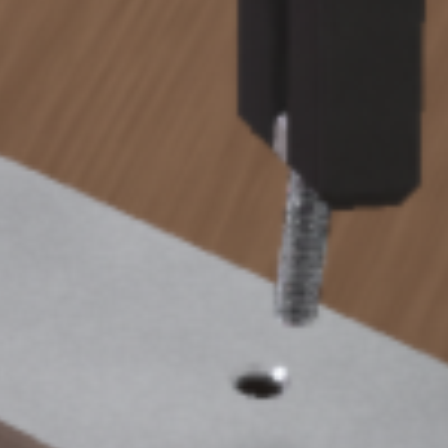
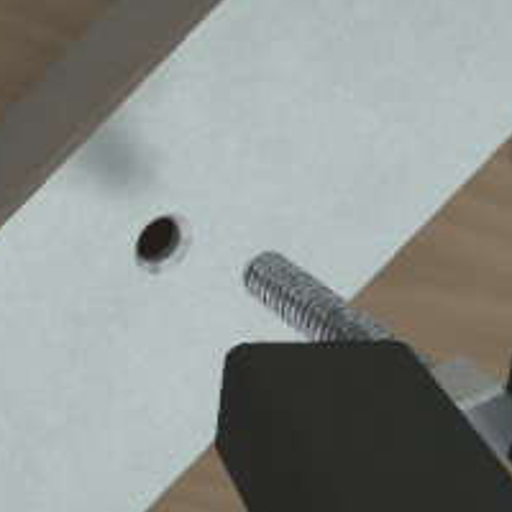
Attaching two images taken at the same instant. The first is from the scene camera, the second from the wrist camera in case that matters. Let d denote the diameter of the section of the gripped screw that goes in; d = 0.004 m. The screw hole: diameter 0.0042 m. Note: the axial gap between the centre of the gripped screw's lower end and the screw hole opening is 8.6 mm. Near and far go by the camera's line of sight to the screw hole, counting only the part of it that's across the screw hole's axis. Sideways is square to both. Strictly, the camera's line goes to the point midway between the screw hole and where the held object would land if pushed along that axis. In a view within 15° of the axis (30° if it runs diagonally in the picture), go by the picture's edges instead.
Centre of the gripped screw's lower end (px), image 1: [295, 315]
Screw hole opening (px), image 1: [260, 380]
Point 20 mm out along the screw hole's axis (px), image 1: [282, 192]
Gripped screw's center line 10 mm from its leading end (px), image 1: [307, 220]
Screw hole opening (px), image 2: [163, 244]
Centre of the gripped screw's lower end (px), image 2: [261, 272]
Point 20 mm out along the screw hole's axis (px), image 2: [343, 385]
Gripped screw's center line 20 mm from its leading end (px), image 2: [479, 433]
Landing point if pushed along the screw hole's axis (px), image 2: [190, 219]
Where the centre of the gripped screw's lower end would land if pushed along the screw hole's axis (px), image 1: [285, 394]
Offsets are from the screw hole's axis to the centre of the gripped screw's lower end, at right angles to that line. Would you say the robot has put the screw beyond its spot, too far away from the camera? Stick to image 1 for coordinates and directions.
No
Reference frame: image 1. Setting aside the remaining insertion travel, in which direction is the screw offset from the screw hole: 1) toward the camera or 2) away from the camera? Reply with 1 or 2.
1
